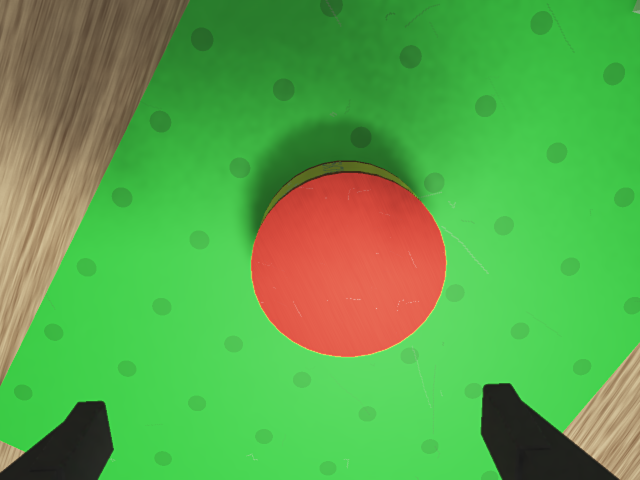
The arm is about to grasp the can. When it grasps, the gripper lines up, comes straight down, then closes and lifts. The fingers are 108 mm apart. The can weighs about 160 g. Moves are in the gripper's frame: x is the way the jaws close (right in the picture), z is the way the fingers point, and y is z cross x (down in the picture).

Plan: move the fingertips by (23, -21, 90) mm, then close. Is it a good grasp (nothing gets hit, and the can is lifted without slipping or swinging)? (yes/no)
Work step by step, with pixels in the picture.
Open fingertips: (230, 254) and (475, 243)
Their height above the table: 30 mm
Way in: clear.
The fingers overlap it by 5 mm from their tips.
Width at the pads: 84 mm
Once gripped, the pads press on it head-on.
Weight: about 160 g
Center of mass: (346, 256), 8 mm horizontally from the middle of where it's gripped
The pads can hold that.
Answer: yes

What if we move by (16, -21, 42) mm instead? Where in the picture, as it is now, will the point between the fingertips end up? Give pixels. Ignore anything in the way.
(340, 291)

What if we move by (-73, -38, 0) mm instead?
(19, 307)

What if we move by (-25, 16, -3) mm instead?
(213, 473)

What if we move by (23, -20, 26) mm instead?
(365, 312)
